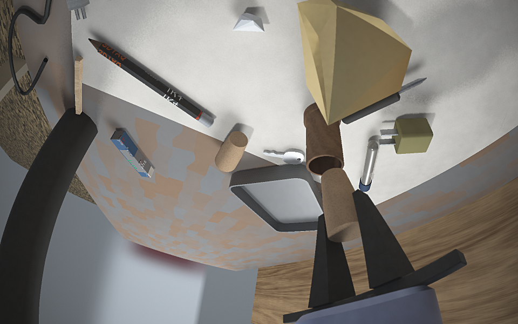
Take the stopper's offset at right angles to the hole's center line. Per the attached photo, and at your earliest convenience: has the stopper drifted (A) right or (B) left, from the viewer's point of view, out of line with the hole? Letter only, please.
A
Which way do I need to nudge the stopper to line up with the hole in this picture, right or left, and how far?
Left, 5 mm
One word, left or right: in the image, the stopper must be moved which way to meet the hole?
left
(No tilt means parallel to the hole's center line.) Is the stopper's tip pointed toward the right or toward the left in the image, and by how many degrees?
Toward the left, 10°
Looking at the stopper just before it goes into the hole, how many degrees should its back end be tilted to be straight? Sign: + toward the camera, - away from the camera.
-9°
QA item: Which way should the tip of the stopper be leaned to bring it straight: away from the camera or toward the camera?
The tip should be leaned 9° toward the camera.
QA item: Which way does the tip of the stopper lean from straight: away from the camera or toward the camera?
The tip leans 9° away from the camera.
